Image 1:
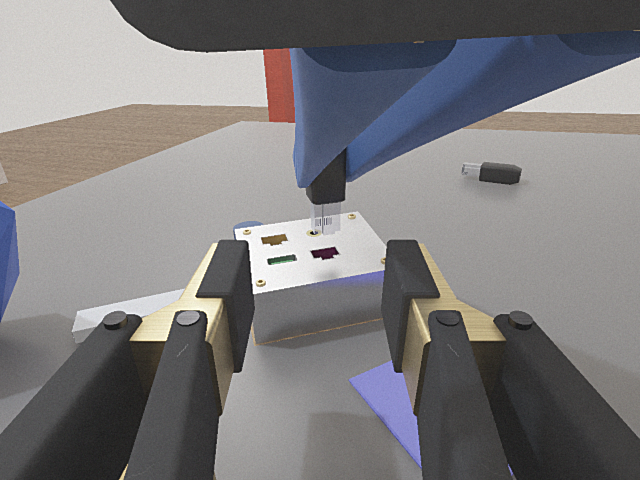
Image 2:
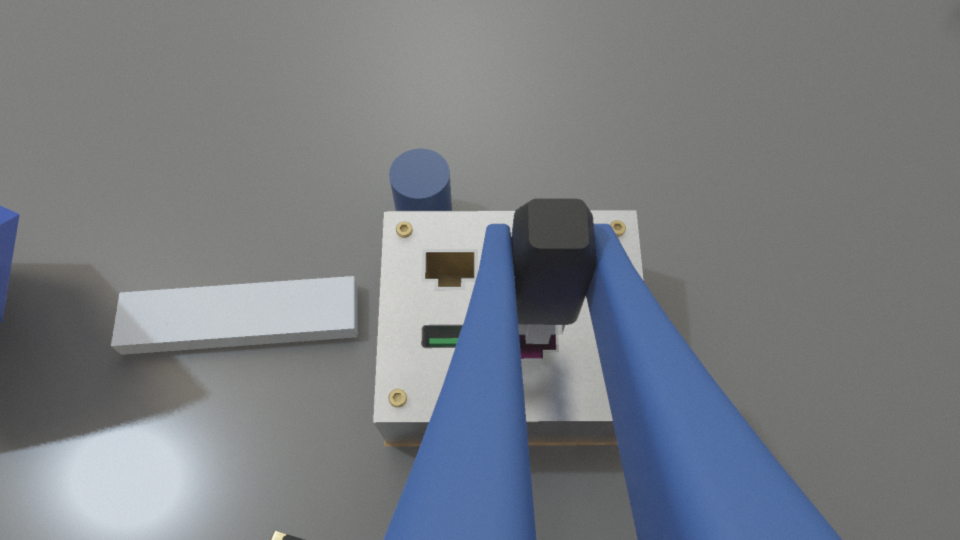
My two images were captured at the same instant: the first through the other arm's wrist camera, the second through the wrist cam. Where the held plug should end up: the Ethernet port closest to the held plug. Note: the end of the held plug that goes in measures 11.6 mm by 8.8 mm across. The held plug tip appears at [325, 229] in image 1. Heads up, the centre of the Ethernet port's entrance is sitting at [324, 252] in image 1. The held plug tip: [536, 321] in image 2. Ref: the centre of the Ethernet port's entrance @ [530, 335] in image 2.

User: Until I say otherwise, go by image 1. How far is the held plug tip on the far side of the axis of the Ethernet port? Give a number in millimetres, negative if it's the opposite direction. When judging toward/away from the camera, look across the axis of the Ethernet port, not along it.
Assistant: -0.5
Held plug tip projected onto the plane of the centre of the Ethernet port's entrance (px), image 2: [532, 338]
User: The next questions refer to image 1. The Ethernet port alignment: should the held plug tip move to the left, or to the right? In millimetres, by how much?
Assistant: 0.6 mm left
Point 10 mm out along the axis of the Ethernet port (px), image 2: [533, 322]
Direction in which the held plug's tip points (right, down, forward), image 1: [0.02, 0.88, 0.47]
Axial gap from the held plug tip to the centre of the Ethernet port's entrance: 12.3 mm
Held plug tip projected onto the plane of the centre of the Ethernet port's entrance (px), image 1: [325, 253]
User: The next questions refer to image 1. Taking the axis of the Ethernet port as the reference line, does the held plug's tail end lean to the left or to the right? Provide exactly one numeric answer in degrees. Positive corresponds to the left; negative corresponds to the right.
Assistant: -0.3
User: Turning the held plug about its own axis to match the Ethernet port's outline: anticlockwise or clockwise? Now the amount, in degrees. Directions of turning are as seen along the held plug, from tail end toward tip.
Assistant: 0.4° anticlockwise
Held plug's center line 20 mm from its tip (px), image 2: [544, 284]
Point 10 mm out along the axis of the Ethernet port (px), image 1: [324, 233]
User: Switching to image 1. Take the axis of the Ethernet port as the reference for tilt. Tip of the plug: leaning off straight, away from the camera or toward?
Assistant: Toward
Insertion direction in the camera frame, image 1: [0.02, 0.86, 0.51]
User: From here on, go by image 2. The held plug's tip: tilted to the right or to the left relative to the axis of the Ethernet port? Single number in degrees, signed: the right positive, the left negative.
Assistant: -0.4
